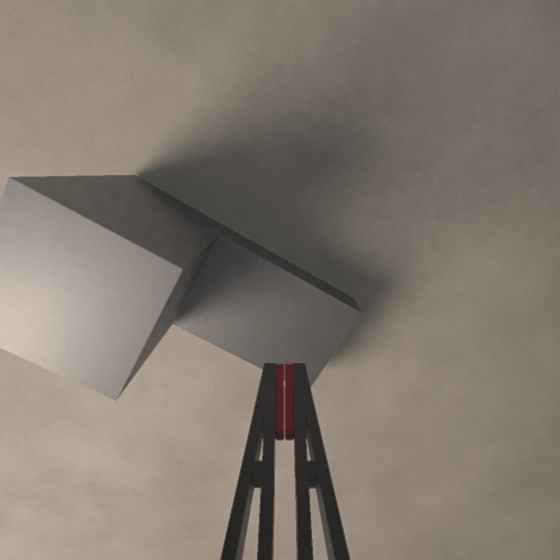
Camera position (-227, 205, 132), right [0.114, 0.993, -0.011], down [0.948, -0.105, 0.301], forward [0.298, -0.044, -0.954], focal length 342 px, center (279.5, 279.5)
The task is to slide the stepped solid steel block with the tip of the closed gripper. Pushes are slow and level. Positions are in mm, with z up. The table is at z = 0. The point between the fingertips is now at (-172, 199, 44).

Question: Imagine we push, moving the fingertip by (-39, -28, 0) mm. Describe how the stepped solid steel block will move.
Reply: It slides, and turns counterclockwise by about 10° (seen from above).

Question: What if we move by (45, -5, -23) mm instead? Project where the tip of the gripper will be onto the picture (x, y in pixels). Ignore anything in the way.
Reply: (283, 435)

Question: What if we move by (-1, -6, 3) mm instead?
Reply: (264, 372)

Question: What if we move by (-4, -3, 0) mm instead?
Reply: (272, 356)
